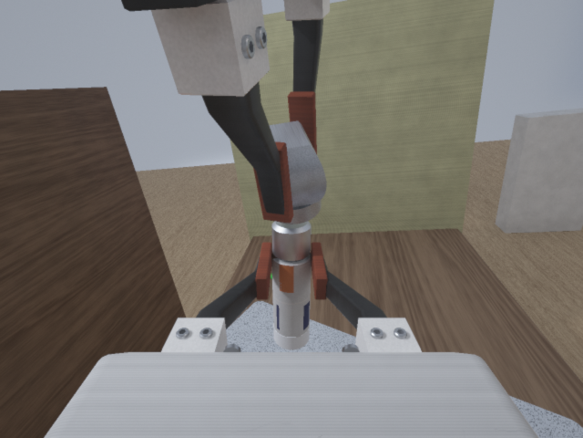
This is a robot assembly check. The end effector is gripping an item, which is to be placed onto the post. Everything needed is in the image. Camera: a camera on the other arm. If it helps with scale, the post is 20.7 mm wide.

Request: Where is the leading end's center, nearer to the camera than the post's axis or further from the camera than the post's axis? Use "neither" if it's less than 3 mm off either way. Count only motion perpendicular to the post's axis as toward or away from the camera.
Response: neither

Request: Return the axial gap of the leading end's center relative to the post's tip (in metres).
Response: 0.008 m

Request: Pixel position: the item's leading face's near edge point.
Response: (294, 224)

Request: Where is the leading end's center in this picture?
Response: (294, 206)

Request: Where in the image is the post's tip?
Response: (291, 221)

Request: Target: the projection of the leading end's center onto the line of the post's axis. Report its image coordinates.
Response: (291, 207)

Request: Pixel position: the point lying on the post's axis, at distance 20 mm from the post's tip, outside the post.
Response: (291, 184)

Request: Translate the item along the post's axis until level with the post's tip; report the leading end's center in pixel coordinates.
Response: (294, 220)

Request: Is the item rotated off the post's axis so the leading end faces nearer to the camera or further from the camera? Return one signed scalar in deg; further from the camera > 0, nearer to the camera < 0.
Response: 19.0

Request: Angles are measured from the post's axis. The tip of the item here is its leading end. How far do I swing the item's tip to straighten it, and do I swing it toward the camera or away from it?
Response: 19.0°, toward the camera

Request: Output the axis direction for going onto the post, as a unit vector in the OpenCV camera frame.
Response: [0.00, 0.92, 0.40]

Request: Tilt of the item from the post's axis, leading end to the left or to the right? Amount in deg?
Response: right, 4.5°

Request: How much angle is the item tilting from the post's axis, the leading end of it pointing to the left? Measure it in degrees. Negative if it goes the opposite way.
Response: -4.5

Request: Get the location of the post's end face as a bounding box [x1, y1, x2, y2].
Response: [275, 215, 307, 228]
